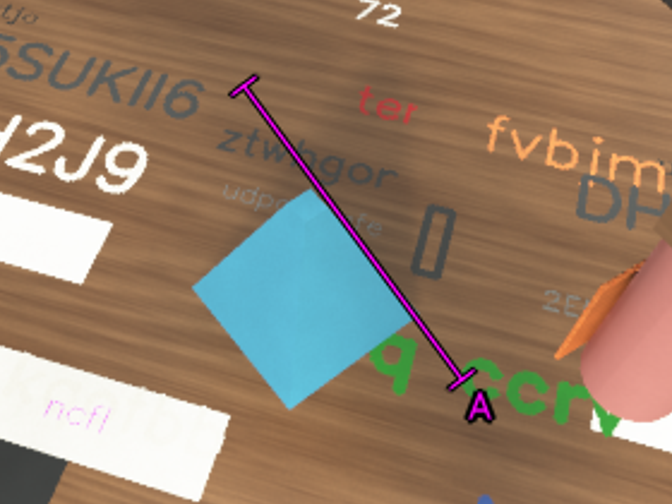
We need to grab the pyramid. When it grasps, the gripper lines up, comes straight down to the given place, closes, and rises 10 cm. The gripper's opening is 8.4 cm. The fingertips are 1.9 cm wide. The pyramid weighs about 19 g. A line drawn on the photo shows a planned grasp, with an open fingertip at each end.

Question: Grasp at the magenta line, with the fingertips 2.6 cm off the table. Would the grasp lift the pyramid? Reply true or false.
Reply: true
